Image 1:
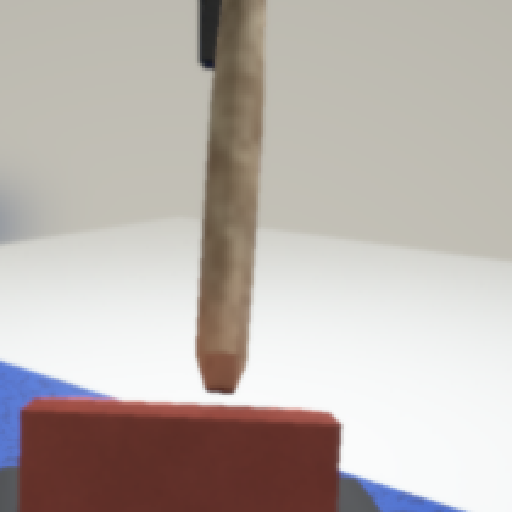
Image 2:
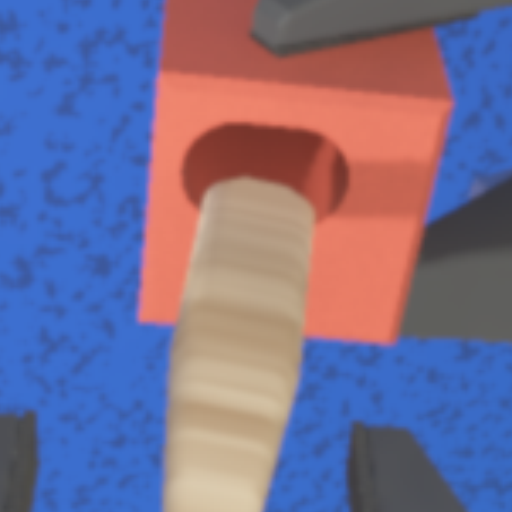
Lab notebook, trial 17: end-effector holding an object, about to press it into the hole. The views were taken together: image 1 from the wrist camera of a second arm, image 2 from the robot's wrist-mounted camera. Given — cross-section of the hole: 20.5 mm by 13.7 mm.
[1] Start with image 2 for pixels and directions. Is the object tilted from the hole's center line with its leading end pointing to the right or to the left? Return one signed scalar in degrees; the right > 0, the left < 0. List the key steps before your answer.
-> Leading end at (261, 196)
50 mm back along its center line: (220, 452)
If it were straight, that would be at (271, 465)
The difference has a component of 49.9 px to the left
At about 10.74 px/mm, that's 49.9 / 10.74 = 4.6 mm
Its rear end leans asin(4.6 / 50) = 5° that way, so its leading end points to the right
Answer: 5

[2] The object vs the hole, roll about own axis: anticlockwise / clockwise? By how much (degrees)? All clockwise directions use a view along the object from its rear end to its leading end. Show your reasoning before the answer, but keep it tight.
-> Across its leading end, its midline runs from (228, 189) to (293, 203)
Matched to the hole, that would run from (228, 191) to (294, 201)
So it's rolled about 4° clockwise
Answer: Clockwise, 4°

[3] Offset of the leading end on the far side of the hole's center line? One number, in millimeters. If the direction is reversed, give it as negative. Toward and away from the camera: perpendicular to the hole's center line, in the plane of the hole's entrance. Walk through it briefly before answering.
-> Image 2: leading end at (261, 196), hole at (264, 177)
Image 1: leading end at (219, 391), hole at (231, 405)
Let g be the gap along the axis, d the offset away from image 2's camera, and s the offset to the right in image 2
s ≈ -0.5 mm
In image 2 it looks 2.2 mm out along the axis: 0.48 g + 0.88 d = 2.2
In image 1 it looks 1.7 mm out along the axis: 1.0 g - 0.01 s = 1.7
Solving: g = 1.7 mm, d = 1.6 mm
Answer: 1.6

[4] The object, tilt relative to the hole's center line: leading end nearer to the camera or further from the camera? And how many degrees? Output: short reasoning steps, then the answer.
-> Leading end at (261, 196)
50 mm back along its center line: (220, 452)
If it were straight, that would be at (271, 465)
The difference has a component of 12.6 px nearer to the camera
At about 8.2 px/mm, that's 12.6 / 8.2 = 1.5 mm
Its rear end leans asin(1.5 / 50) = 2° that way, so its leading end points further from the camera
Answer: Further, 2°

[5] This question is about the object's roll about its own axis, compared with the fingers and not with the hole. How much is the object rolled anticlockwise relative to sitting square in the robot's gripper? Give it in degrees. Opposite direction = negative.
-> -8
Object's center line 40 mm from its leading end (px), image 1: (240, 74)
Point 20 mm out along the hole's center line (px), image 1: (240, 244)
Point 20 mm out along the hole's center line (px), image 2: (268, 266)
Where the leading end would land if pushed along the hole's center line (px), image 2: (261, 189)
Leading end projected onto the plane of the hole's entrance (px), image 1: (219, 404)
